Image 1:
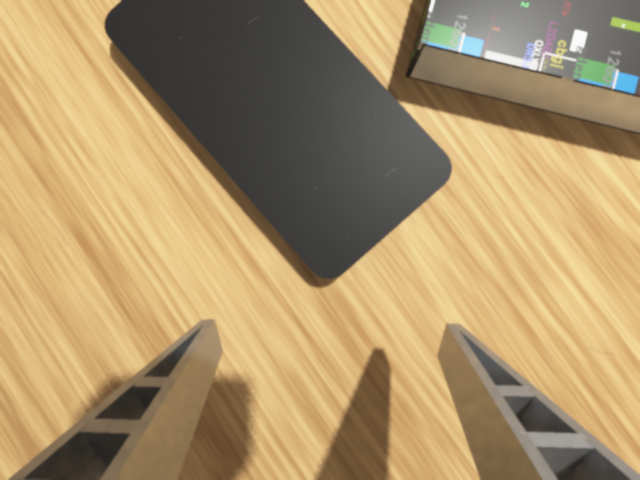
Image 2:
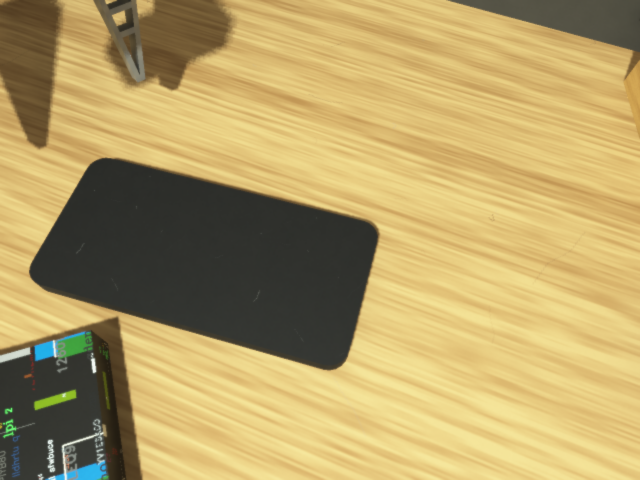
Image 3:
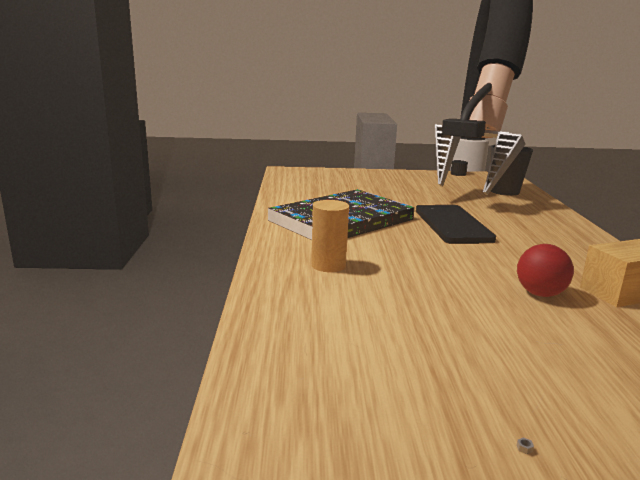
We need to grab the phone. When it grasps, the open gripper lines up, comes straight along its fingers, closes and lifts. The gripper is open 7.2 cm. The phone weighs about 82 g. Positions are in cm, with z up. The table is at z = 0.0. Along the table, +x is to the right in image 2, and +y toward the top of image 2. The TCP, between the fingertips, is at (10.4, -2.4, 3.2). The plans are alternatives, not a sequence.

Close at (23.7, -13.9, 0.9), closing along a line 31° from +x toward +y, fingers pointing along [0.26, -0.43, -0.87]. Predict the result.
It slips out of the fingers as they lift.

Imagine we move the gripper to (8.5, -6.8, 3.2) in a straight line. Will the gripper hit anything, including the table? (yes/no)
no

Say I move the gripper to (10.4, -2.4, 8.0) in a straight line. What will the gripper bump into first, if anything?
Nothing

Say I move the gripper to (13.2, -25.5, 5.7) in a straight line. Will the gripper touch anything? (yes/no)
no
